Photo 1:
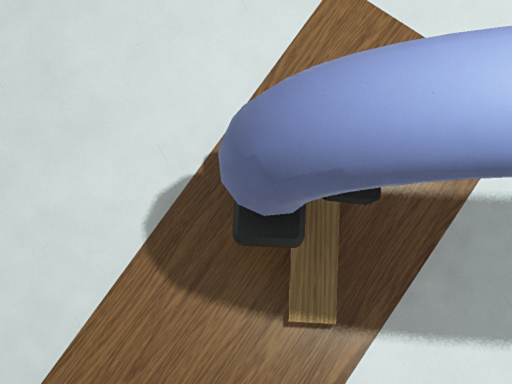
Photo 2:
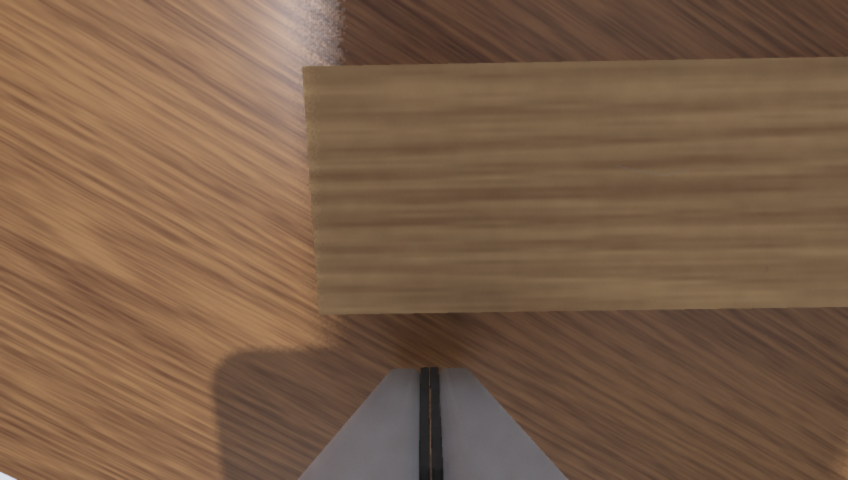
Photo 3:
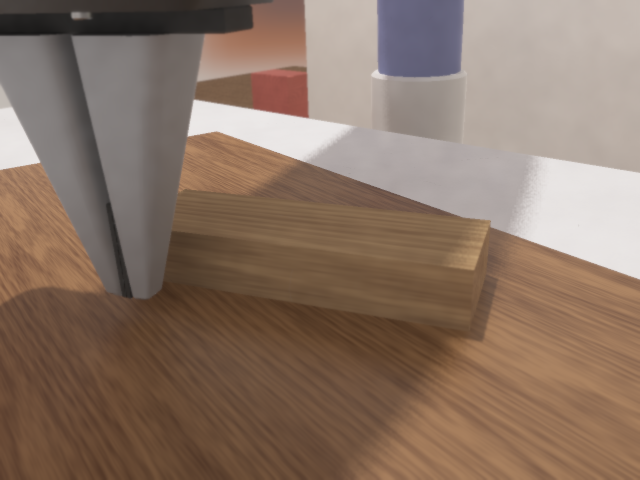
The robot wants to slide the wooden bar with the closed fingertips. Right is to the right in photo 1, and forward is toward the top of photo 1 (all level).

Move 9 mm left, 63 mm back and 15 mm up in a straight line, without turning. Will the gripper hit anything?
No.
